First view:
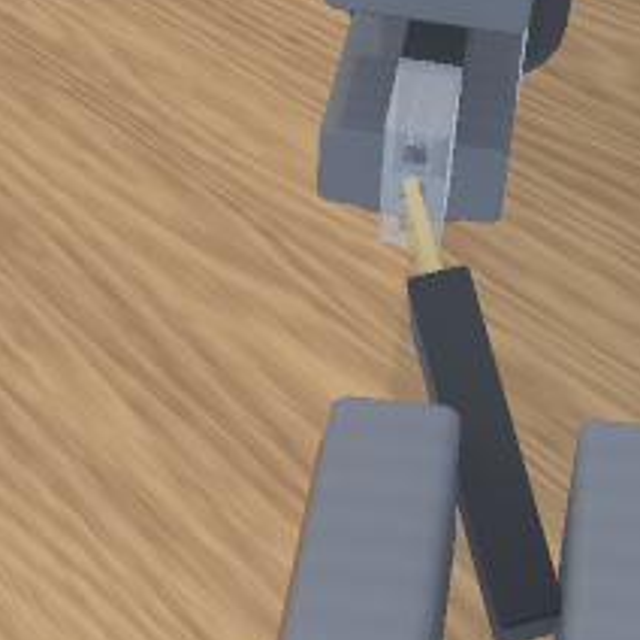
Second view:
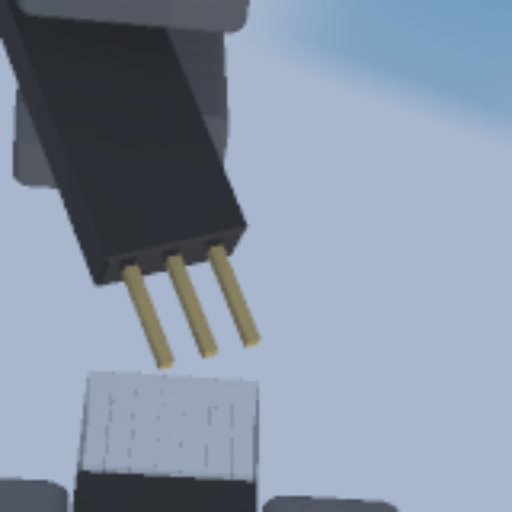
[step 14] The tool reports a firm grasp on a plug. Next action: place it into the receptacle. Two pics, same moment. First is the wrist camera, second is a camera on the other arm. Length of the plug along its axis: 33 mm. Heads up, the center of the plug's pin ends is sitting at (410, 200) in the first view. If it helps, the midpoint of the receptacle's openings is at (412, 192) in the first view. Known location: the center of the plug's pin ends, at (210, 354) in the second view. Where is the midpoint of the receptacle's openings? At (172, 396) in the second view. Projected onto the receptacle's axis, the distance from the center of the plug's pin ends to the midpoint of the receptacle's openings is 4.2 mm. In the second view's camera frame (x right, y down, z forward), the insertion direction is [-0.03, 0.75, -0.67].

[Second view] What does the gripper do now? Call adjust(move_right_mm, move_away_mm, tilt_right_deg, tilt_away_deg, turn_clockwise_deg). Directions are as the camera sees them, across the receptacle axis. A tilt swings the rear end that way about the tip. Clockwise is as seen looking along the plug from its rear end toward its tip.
adjust(-2.6, 0.2, 23, 25, 8)
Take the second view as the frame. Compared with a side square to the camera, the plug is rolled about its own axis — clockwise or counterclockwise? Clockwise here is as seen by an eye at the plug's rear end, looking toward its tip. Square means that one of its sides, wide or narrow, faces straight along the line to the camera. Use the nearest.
counterclockwise
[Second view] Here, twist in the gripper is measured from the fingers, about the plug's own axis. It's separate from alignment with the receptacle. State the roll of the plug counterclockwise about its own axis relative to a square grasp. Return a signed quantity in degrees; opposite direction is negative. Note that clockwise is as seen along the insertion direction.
-1
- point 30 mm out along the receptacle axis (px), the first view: (355, 487)
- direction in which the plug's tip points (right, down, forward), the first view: [-0.27, -0.92, 0.28]
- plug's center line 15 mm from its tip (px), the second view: (141, 180)
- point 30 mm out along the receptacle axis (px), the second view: (188, 137)
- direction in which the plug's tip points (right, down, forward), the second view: [0.35, 0.90, -0.27]
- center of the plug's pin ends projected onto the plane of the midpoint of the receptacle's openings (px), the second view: (208, 396)
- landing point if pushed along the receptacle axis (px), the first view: (417, 166)
